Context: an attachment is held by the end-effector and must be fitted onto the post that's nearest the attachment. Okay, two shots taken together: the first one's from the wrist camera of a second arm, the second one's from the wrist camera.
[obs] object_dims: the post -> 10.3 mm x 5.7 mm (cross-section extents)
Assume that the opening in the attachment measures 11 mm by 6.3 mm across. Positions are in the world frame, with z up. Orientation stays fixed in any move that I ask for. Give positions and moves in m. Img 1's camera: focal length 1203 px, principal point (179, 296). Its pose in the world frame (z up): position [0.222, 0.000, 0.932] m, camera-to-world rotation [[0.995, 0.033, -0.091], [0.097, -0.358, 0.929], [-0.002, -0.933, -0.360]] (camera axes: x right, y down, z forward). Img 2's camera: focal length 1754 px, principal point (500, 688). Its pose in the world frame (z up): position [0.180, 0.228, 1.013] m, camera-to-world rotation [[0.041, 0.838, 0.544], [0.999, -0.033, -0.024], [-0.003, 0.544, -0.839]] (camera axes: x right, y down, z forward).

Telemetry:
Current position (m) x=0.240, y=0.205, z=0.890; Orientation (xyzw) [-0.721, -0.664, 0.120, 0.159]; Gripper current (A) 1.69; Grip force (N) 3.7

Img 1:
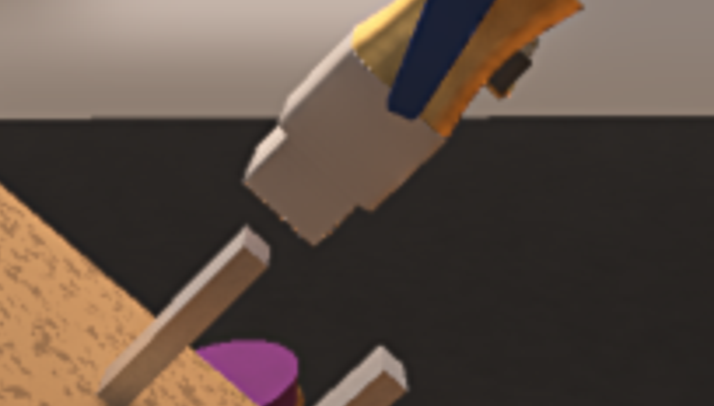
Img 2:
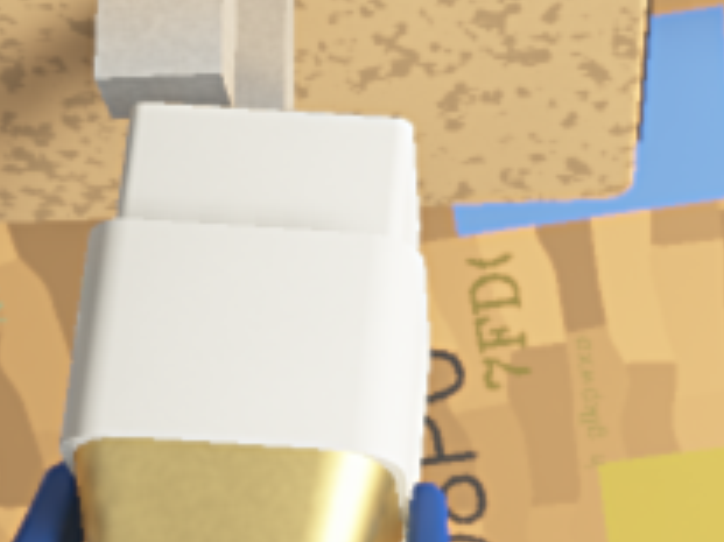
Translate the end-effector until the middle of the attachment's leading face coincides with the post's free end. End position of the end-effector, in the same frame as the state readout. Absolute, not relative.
x=0.236, y=0.195, z=0.884

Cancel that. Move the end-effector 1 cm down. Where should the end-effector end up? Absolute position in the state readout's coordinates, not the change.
x=0.240, y=0.205, z=0.880
